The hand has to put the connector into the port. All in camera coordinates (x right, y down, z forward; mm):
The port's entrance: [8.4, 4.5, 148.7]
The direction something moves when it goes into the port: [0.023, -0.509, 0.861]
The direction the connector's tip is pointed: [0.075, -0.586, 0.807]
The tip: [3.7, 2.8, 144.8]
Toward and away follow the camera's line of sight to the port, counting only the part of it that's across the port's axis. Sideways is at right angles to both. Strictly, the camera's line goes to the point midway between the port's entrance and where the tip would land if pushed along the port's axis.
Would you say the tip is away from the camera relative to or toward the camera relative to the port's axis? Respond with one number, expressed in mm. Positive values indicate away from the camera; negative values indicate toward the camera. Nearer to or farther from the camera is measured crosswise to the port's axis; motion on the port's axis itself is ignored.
-3.6
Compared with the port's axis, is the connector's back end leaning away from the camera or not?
Yes
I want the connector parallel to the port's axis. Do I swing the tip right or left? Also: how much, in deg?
3° left
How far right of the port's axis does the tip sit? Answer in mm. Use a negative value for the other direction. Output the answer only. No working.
-4.4
